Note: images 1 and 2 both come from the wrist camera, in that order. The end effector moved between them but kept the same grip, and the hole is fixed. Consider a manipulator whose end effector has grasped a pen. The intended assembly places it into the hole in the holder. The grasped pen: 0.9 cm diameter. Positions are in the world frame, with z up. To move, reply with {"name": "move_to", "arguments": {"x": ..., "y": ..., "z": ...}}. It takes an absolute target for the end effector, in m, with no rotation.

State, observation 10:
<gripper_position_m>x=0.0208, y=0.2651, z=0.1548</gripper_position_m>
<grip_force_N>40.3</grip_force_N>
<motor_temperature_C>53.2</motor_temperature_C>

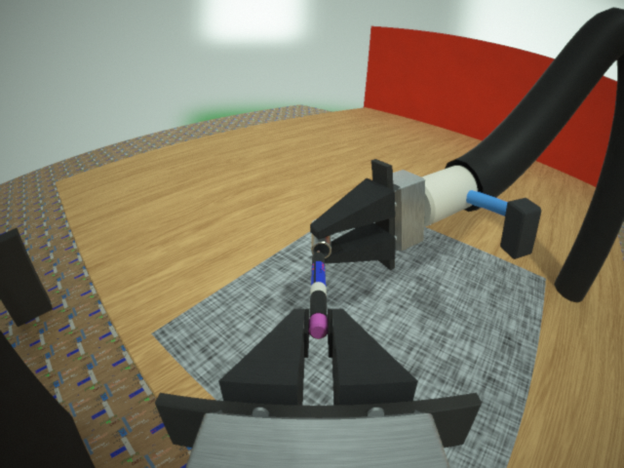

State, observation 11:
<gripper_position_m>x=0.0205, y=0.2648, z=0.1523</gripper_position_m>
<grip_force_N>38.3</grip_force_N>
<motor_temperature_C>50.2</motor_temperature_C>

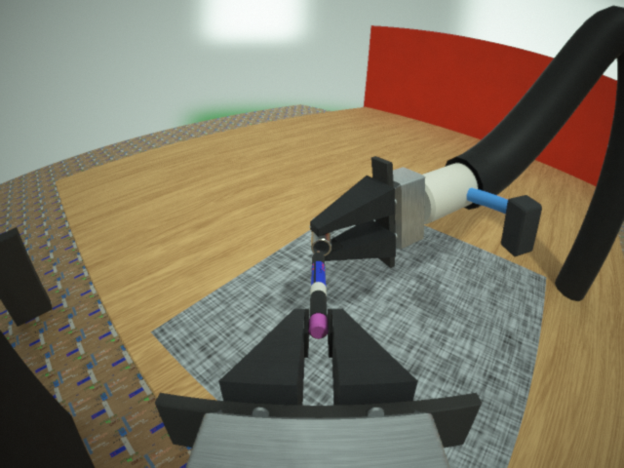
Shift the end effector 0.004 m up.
{"name": "move_to", "arguments": {"x": 0.0205, "y": 0.2648, "z": 0.1563}}
